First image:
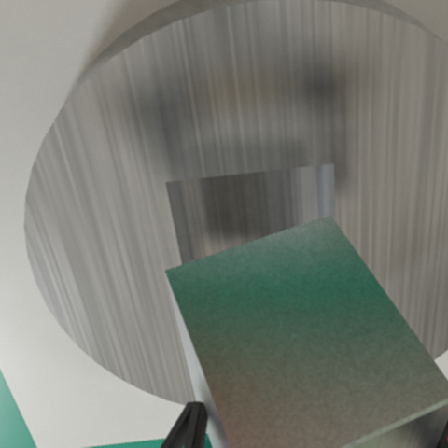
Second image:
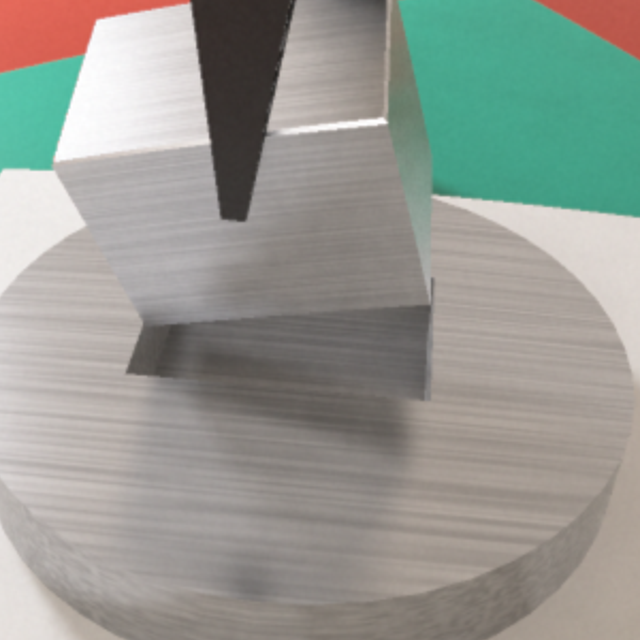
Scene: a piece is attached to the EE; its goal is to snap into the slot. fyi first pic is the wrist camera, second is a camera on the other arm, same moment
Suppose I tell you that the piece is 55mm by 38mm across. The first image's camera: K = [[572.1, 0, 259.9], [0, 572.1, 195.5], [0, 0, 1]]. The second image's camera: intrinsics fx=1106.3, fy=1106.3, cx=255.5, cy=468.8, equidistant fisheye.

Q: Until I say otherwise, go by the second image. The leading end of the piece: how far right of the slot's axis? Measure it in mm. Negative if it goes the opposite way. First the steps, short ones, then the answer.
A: Leading end at [292, 239], slot at [289, 321]
Gap along the axis ≈ 18.5 mm
Pushed straight in, it lands at [290, 314]
Its miss has a component of 1.8 px right
Scale that way ≈ 4.87 px/mm
Offset = 1.8 / 4.87 = 0.4 mm
Answer: 0.4

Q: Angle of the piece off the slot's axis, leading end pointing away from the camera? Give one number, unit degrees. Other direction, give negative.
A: 17

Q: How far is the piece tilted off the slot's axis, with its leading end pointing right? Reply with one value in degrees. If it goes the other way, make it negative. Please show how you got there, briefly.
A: Leading end at [292, 239]
20 mm back along its center line: [266, 169]
If it were straight, that would be at [293, 149]
The difference has a component of 27.1 px left
At about 5.44 px/mm, that's 27.1 / 5.44 = 5.0 mm
Its back end leans asin(5.0 / 20) = 14° that way, so its leading end points right
Answer: 14

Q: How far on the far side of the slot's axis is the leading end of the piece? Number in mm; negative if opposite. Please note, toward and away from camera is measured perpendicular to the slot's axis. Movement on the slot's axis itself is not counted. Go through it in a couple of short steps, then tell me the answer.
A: The second image: leading end at [292, 239], slot at [289, 321]
The first image: leading end at [255, 313], slot at [260, 266]
Let g be the gap along the axis, d the offset away from the second image's camera, and s the offset to the right in the second image
s ≈ 0.4 mm
In the second image it looks 16.3 mm out along the axis: 0.8 g + 0.6 d = 16.3
In the first image it looks -2.5 mm across the axis (right is positive): -0.99 d - 0.11 s = -2.5
Solving: g = 18.5 mm, d = 2.5 mm
Answer: 2.5
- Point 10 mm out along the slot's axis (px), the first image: [262, 290]
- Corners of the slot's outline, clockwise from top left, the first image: [165, 182], [334, 163], [337, 335], [199, 350]
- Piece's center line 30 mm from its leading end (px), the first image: [308, 423]
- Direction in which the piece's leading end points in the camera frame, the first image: [-0.38, -0.63, 0.67]
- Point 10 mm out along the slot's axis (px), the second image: [289, 281]
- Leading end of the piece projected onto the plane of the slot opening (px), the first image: [251, 266]
